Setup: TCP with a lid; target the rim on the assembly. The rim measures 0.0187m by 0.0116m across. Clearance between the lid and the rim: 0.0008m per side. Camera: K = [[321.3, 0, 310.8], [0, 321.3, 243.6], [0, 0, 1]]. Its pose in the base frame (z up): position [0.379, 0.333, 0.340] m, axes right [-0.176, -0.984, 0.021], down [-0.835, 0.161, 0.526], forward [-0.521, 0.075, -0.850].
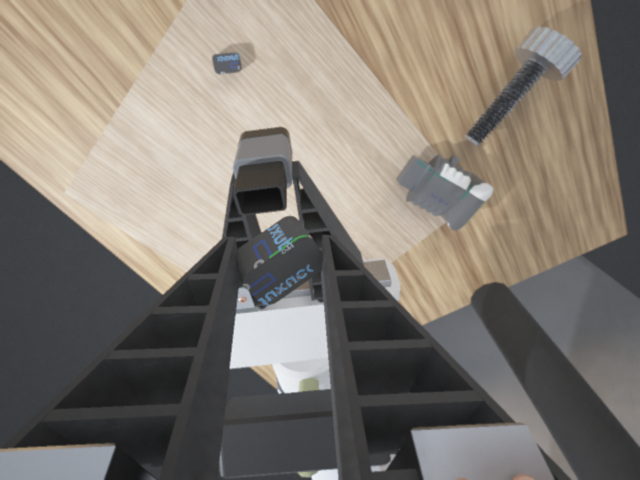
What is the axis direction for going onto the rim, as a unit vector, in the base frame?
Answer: [0.18, 0.00, -0.98]
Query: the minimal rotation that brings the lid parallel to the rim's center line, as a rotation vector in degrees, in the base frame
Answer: [-20, -2, -4]
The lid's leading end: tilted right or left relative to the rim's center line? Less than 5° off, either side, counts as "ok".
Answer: left
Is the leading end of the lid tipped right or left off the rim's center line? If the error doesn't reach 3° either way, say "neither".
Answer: left
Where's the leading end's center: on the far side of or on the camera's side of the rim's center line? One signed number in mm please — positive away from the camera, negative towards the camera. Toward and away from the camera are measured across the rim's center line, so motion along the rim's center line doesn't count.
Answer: -1.8
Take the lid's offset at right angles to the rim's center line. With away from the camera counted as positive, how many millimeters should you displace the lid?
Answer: 1.8 mm
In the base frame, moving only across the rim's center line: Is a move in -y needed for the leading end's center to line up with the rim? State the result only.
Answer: no
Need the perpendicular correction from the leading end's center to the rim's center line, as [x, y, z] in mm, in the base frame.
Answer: [0.1, 6.0, 0.0]
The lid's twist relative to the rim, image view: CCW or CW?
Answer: CCW
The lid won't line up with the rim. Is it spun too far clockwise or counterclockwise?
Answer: It's spun 20° too far counterclockwise.
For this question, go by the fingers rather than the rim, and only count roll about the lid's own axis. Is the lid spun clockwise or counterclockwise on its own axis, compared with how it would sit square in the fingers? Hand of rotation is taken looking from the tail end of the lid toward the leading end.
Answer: counterclockwise
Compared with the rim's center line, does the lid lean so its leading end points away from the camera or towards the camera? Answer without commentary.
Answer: away
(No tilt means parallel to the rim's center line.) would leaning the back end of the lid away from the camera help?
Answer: yes
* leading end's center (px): (273, 248)
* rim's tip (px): (260, 200)
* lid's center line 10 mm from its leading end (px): (284, 268)
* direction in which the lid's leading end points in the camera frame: [-0.39, -0.54, 0.74]
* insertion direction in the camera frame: [-0.05, -0.67, 0.74]
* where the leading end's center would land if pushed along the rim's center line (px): (276, 198)
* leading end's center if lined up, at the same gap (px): (254, 251)
